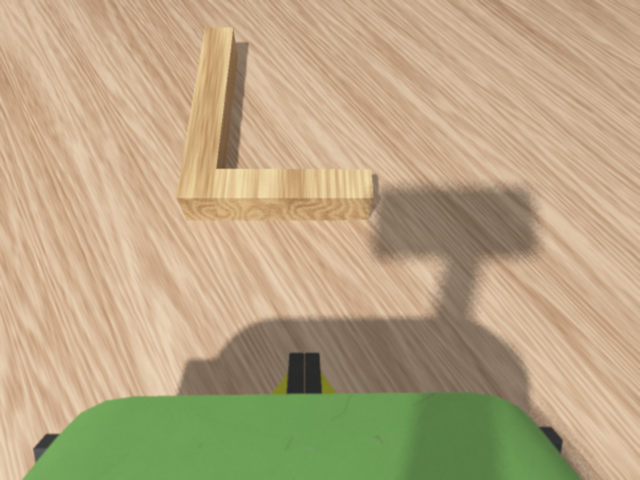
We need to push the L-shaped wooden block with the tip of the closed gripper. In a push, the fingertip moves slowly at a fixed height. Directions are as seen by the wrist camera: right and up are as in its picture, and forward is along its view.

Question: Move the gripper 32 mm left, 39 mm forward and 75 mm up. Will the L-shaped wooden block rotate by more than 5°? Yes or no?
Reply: No
